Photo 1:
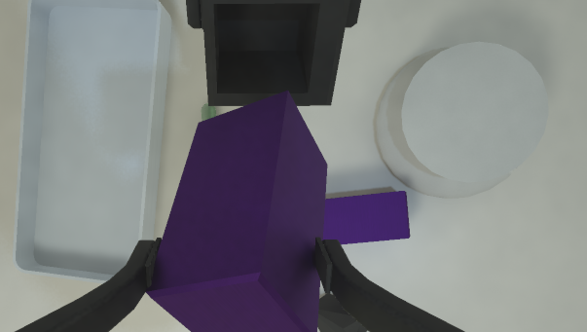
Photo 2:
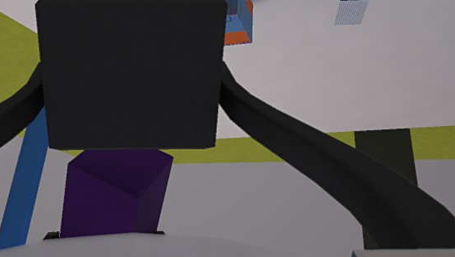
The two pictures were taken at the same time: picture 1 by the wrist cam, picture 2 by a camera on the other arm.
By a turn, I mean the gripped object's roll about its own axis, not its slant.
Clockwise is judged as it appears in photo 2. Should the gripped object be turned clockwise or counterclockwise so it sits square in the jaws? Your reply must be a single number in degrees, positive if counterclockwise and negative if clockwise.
+29
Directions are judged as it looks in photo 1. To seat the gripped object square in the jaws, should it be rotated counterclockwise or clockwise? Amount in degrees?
Clockwise, 29 deg
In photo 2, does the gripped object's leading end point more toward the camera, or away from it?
Toward
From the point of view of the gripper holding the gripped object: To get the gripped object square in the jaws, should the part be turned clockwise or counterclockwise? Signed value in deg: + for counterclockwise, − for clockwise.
-29
